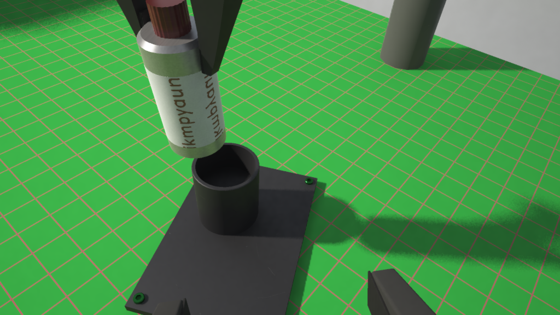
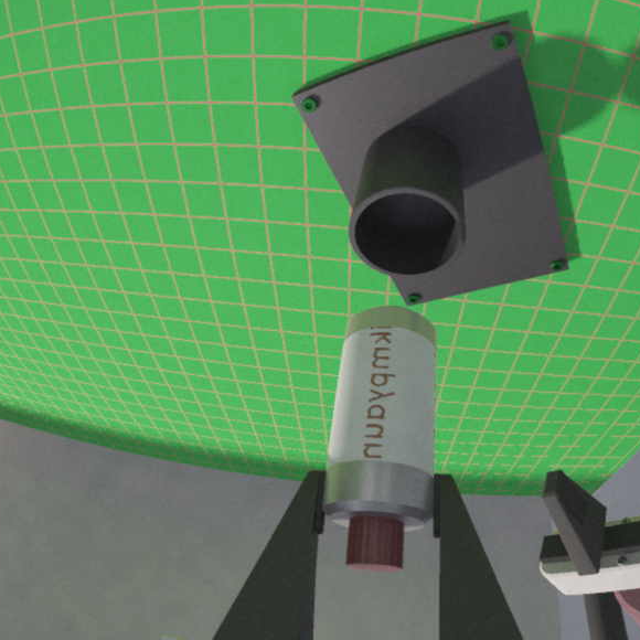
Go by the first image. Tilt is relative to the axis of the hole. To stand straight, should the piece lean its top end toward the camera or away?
away
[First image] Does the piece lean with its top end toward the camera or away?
toward
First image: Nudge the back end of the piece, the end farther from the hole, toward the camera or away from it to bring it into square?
Away from it
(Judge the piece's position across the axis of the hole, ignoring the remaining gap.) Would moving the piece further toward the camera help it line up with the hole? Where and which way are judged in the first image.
No
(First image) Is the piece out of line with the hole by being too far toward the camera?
Yes
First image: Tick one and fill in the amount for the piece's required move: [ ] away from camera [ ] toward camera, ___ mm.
Away from camera, 8.0 mm
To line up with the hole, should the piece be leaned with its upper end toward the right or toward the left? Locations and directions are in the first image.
Its upper end should be leaned toward the right.
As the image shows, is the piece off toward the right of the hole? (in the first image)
No
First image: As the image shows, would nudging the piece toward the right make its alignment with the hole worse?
No
